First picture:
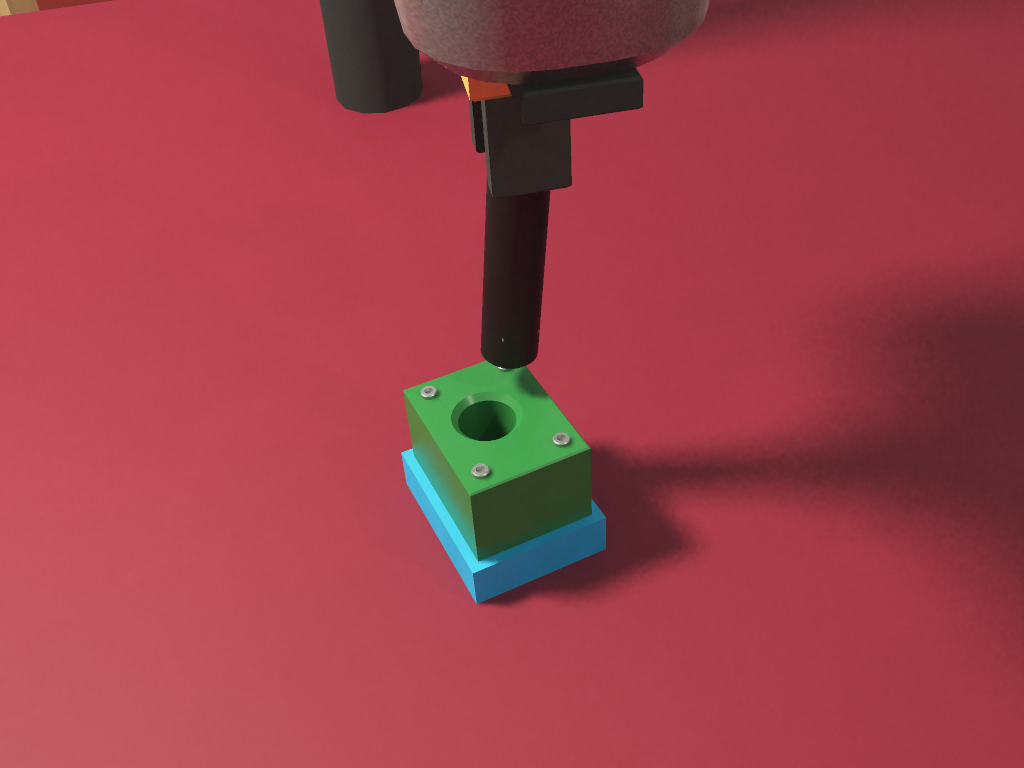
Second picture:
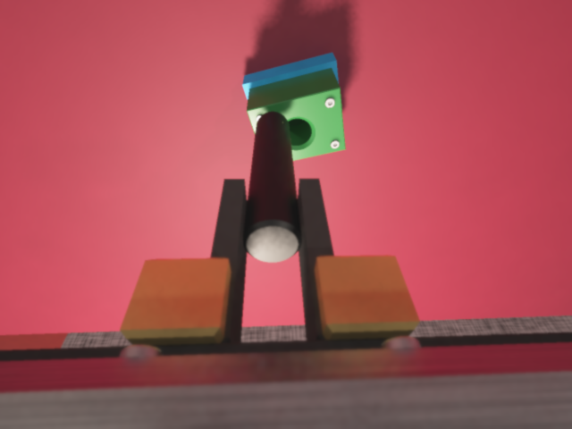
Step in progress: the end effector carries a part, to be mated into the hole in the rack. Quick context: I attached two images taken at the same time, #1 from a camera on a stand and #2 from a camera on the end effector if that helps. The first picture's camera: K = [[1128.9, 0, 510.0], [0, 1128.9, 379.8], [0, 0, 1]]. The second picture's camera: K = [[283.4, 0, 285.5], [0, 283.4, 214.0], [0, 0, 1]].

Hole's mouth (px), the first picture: (486, 415)
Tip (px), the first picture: (509, 353)
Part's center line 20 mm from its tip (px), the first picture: (512, 292)
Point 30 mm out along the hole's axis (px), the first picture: (478, 327)
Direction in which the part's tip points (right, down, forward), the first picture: [-0.04, 0.77, 0.64]
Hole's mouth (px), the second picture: (297, 134)
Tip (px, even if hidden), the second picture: (272, 127)
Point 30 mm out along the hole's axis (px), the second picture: (301, 170)
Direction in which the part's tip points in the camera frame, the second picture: [-0.04, -0.64, 0.77]
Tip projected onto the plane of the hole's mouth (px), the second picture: (272, 117)
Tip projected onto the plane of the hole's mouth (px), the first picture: (511, 379)
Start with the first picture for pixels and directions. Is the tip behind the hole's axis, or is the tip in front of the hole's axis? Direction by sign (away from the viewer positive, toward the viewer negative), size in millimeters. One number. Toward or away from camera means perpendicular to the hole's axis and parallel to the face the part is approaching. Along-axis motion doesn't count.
14
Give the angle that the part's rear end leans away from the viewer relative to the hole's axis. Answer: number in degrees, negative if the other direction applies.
1
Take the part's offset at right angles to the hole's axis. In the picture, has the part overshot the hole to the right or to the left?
It has overshot to the right.
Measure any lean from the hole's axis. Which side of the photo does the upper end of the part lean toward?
The right.
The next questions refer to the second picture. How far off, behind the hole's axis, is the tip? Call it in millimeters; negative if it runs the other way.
-10
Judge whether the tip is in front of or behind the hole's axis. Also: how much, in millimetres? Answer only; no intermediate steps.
10 mm in front
